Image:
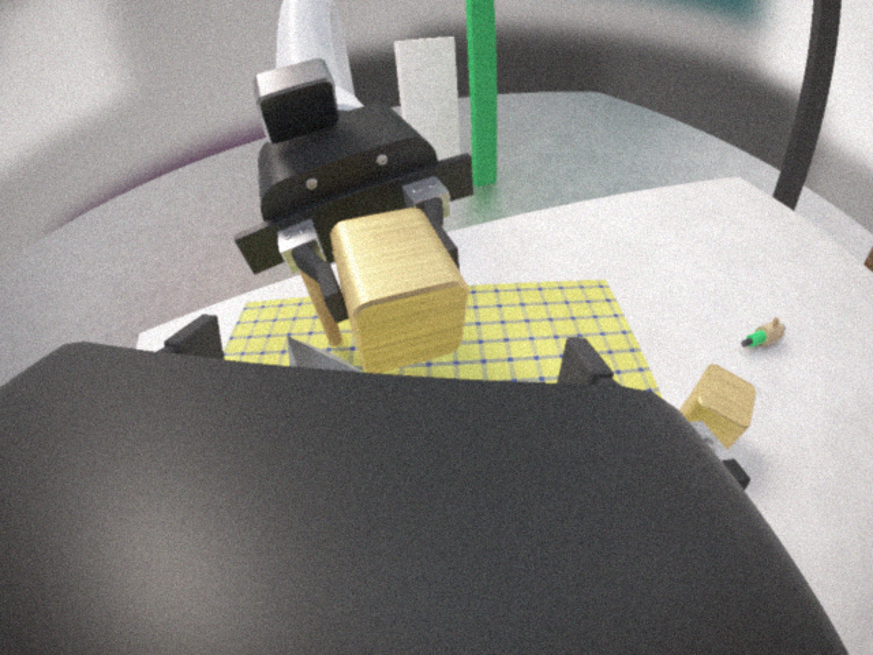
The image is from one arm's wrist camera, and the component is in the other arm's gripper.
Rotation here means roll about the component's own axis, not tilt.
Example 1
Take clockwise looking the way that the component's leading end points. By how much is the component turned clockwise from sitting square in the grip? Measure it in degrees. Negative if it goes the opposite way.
-8.3

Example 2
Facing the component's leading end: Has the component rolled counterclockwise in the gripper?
No

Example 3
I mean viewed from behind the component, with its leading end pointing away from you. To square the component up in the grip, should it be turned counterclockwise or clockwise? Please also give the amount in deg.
8.3 degrees clockwise

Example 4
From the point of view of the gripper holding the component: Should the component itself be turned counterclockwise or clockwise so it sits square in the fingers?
Clockwise

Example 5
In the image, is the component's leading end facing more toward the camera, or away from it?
Toward
